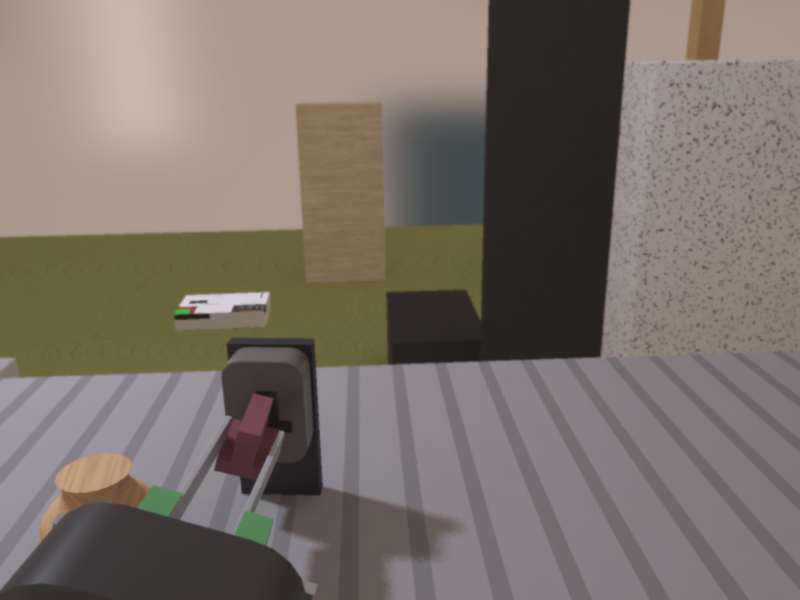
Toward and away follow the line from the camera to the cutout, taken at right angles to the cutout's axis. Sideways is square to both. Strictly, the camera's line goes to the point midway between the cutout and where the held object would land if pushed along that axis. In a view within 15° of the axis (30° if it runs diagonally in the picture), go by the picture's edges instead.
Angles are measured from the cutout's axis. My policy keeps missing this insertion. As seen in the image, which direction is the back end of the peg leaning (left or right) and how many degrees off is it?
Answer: Right, 4 degrees

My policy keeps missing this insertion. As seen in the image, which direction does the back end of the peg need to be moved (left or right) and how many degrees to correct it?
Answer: Left, 4 degrees

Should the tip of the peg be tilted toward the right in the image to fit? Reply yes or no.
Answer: yes

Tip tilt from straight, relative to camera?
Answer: 2° away from the camera.

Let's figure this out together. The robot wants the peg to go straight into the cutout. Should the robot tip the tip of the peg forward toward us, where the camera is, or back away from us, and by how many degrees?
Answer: Forward toward us, 2 degrees.

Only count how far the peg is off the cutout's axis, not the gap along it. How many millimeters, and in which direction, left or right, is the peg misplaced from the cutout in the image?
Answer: 4.0 mm, left

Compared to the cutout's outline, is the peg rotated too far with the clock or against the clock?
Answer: with

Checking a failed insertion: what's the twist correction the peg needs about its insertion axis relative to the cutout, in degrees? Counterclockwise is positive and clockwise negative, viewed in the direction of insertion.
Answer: 17°

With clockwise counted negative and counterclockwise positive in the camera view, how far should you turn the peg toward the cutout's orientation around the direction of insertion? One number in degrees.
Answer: +17°
